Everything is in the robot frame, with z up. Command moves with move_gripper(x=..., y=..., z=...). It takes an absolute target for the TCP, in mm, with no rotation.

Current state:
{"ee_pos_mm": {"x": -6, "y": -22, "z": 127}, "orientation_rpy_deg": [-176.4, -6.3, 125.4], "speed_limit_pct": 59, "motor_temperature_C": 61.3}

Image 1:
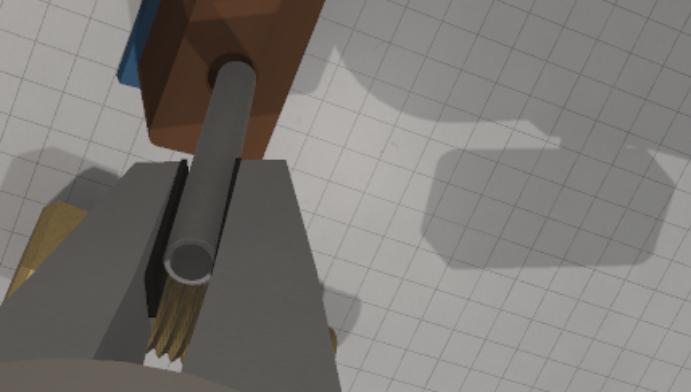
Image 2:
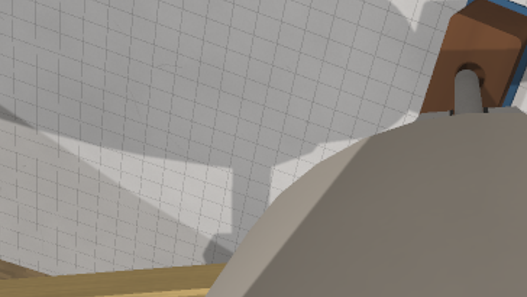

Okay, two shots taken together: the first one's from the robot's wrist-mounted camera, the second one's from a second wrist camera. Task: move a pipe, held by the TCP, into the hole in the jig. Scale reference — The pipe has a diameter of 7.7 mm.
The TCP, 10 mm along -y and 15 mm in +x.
move_gripper(x=9, y=-32, z=127)
